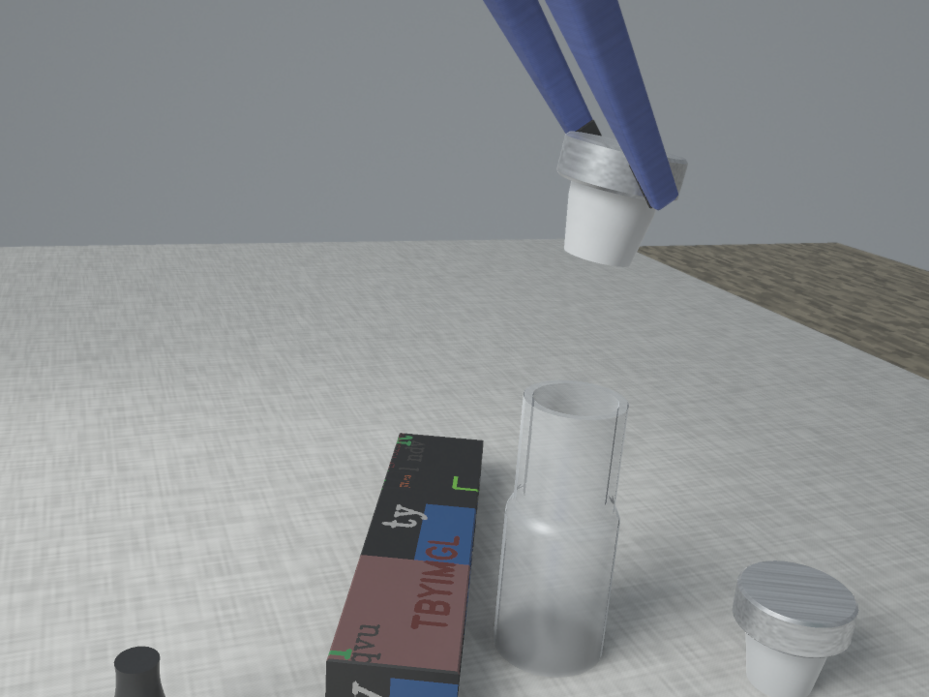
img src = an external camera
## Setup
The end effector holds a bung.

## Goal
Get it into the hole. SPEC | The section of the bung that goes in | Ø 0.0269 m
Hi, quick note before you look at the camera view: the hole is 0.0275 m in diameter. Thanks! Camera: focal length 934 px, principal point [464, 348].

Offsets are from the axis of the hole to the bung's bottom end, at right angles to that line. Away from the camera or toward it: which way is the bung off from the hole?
away
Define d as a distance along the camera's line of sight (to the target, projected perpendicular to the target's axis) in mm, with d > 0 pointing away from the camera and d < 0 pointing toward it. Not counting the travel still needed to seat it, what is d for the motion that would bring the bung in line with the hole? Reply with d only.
-9
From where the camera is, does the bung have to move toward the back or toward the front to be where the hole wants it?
front
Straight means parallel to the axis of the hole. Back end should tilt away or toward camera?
toward
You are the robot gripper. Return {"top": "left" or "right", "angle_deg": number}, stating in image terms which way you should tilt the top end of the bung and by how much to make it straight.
{"top": "left", "angle_deg": 8}
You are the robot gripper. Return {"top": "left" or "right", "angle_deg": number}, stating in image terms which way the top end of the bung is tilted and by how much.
{"top": "right", "angle_deg": 8}
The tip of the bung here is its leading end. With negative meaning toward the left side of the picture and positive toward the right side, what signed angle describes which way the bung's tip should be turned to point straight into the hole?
+8°
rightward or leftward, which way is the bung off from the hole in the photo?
rightward
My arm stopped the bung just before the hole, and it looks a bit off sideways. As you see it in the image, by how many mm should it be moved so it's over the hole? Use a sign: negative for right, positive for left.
+1 mm
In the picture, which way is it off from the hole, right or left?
right
